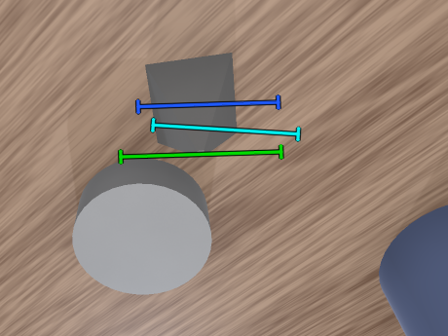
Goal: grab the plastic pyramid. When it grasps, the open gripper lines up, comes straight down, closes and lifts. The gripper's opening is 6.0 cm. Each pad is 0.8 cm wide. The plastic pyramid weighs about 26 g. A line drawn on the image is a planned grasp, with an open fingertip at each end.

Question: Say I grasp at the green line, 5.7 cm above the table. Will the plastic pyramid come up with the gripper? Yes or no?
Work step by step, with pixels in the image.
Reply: Open fingertips: (120, 156) and (281, 151)
Way in: clear.
Between the pads: nothing. They close 0.4 cm short of it.
Answer: No
